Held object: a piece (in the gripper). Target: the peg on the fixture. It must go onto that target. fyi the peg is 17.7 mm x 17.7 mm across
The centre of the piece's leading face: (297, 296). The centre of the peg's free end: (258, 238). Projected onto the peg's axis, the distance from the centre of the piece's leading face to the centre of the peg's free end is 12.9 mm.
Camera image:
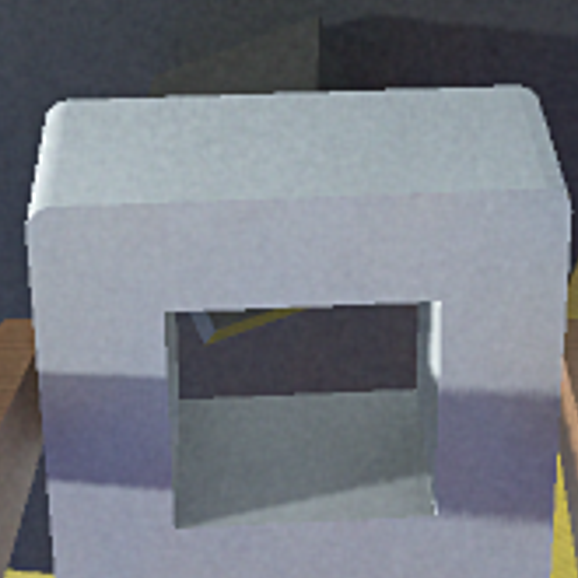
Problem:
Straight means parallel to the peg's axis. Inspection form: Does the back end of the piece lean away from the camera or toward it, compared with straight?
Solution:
The back end leans 7° away from the camera.

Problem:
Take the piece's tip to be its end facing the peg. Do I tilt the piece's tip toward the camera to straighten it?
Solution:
No.

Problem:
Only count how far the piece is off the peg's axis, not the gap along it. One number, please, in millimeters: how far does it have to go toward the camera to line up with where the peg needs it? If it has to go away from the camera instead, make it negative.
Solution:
-1.7 mm

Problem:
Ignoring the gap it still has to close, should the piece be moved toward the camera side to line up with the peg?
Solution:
No

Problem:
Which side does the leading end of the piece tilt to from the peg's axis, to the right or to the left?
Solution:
left

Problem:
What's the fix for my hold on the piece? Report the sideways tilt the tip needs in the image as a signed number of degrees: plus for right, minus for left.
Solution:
4°

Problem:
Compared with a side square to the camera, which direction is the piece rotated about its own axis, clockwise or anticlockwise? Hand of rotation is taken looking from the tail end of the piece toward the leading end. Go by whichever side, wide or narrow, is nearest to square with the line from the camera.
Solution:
clockwise

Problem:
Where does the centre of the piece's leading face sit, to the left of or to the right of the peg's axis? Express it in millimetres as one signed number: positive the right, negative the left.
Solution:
3.6

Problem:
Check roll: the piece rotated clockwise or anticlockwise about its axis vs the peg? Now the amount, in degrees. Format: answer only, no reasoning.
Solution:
21° clockwise

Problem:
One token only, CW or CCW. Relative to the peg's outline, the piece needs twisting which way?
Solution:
CCW

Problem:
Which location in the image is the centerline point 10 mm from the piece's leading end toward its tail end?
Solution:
(301, 377)

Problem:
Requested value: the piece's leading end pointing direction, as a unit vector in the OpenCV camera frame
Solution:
[-0.08, -0.40, 0.92]

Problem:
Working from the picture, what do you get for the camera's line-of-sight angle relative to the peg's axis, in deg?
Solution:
27

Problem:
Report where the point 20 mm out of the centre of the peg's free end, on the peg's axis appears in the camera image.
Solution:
(246, 359)

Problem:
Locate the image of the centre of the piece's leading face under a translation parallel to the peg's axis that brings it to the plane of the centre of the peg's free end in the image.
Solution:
(300, 223)
